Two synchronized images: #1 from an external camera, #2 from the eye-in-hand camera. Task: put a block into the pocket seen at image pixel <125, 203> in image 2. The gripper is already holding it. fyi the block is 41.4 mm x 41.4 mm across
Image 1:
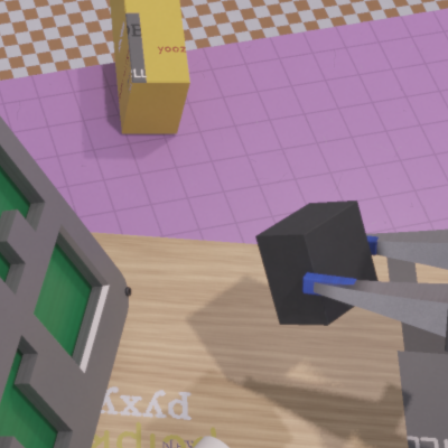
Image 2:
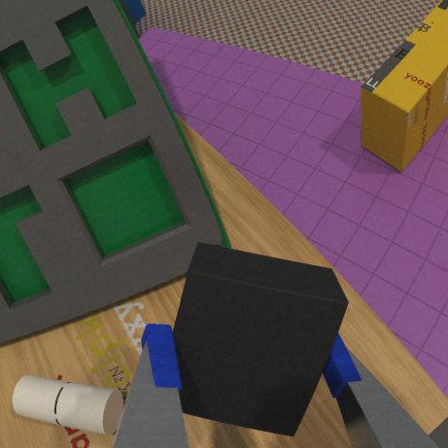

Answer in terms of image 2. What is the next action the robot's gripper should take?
Swing the block's tail end 12.4° right and 8.6° to the far side, pivoting on its leading end. Turn it 33.6° counterclockwise, as seen from its tail end. Shift the block 32.8 mm left and 20.9 mm to the near side. Then slide it straight in.
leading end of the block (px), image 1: (293, 262)
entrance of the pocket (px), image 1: (72, 298)
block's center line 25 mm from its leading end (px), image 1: (341, 262)
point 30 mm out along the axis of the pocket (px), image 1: (130, 294)
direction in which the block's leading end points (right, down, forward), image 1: [-0.64, 0.05, 0.77]
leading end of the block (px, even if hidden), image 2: (248, 318)
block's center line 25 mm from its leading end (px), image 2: (246, 359)
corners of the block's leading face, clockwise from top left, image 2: (199, 242), (329, 269), (289, 386), (169, 359)
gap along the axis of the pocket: 92.2 mm
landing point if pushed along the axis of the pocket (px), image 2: (201, 223)
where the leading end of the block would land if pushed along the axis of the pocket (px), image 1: (112, 277)
